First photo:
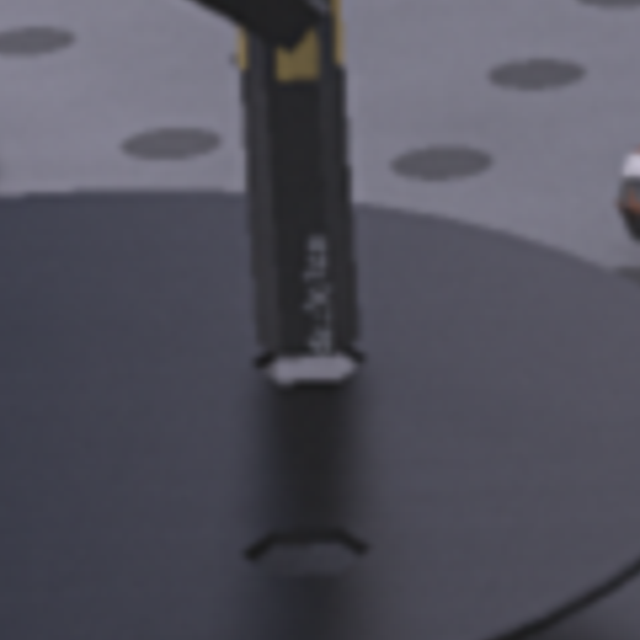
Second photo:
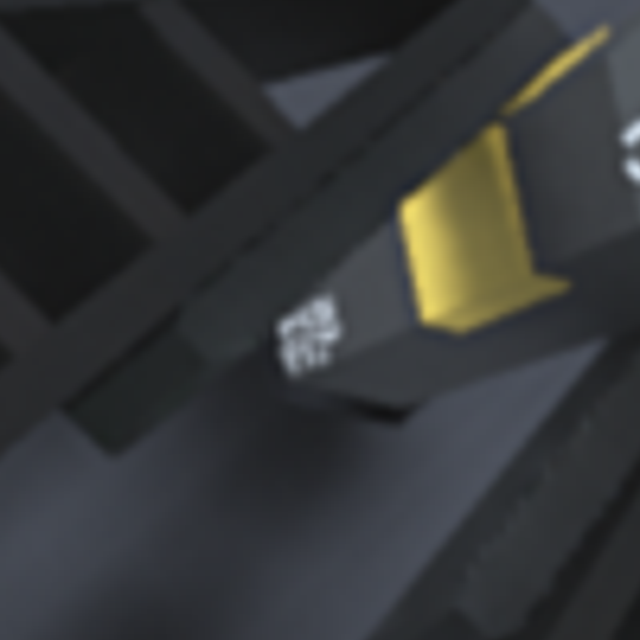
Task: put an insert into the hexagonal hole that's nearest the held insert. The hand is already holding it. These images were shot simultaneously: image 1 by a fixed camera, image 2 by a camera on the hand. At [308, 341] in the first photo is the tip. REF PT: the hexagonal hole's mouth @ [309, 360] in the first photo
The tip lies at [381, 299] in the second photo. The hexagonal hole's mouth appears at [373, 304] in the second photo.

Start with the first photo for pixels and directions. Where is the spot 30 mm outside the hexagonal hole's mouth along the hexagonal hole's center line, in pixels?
[292, 72]
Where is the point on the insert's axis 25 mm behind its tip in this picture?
[294, 102]
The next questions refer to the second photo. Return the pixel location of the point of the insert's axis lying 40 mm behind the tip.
[607, 187]
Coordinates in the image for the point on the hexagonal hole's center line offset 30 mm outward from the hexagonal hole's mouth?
[524, 226]
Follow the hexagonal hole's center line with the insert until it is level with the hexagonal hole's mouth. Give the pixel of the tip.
[373, 304]
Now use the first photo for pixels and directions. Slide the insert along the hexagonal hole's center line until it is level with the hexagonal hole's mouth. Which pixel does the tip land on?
[309, 360]
